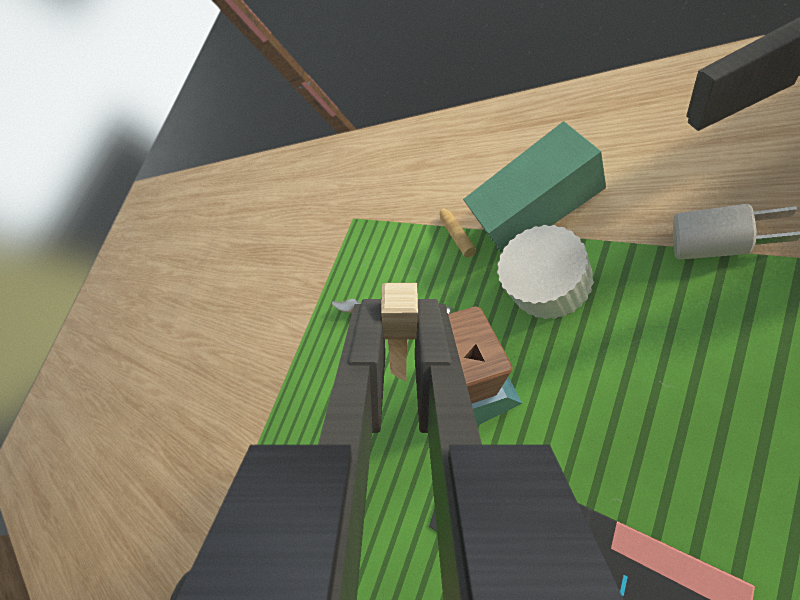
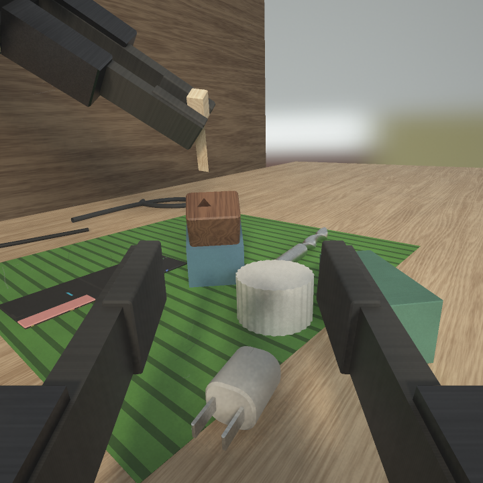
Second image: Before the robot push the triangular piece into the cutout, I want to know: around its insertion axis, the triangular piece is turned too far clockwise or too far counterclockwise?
Too far clockwise
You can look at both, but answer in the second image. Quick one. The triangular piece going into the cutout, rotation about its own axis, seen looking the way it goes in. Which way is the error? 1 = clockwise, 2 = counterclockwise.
1
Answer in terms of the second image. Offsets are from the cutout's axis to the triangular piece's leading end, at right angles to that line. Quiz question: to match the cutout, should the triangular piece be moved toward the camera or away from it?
Toward it
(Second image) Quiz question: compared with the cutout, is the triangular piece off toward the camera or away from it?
Away from it
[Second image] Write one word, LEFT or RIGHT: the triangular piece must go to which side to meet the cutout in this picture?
LEFT
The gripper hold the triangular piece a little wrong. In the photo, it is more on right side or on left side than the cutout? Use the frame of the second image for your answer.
Right side
